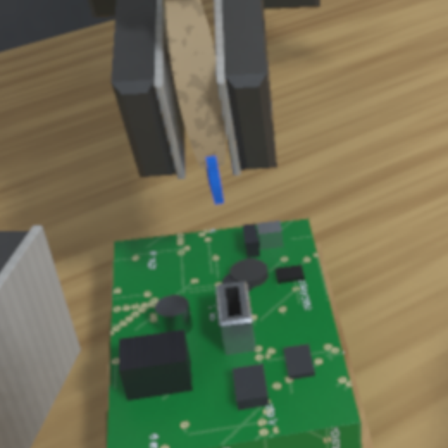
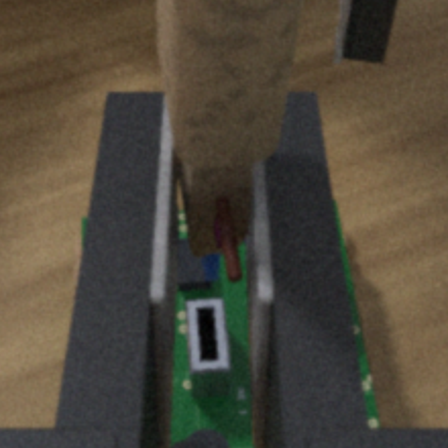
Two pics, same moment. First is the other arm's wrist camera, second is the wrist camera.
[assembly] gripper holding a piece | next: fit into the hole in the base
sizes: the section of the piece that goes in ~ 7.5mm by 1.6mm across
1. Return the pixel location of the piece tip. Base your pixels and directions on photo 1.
(217, 196)
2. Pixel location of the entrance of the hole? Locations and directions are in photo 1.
(233, 301)
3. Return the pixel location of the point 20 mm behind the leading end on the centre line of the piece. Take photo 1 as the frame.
(194, 75)
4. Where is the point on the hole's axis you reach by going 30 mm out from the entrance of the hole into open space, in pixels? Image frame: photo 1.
(210, 152)
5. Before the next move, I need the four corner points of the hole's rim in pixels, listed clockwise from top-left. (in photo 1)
(224, 287), (238, 285), (242, 315), (227, 317)
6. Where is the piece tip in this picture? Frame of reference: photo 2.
(206, 255)
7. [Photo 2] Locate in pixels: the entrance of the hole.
(207, 333)
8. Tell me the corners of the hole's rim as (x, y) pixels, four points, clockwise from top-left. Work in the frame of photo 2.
(195, 307), (214, 306), (219, 360), (200, 362)
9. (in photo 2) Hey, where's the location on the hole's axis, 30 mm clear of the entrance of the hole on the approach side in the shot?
(204, 197)
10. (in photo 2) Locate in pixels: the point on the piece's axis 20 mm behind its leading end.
(211, 171)
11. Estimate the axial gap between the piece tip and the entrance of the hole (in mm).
20.9
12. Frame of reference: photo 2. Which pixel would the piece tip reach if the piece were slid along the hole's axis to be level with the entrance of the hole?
(208, 343)
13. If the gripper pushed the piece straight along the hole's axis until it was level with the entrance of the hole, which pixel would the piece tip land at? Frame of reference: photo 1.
(232, 295)
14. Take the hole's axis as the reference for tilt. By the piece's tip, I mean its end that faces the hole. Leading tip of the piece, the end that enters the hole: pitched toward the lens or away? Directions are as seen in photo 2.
Away
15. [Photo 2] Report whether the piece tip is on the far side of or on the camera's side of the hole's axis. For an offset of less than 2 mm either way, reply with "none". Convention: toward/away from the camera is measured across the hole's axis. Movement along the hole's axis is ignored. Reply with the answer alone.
none
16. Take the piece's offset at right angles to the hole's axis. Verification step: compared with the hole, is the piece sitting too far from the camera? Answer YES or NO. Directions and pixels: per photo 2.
NO
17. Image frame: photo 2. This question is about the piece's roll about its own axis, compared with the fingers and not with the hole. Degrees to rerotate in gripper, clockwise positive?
+8.8°
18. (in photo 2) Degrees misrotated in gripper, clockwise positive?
-8.8°
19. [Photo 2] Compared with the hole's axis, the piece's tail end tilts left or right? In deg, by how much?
2.0° right
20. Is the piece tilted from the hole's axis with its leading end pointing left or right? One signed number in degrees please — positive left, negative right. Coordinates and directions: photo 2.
2.0
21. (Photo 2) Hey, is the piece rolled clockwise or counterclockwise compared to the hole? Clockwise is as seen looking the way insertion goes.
Counterclockwise
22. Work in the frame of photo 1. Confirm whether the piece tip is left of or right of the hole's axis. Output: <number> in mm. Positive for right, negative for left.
0.0
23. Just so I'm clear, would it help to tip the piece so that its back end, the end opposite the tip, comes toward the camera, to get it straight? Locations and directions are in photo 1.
Yes
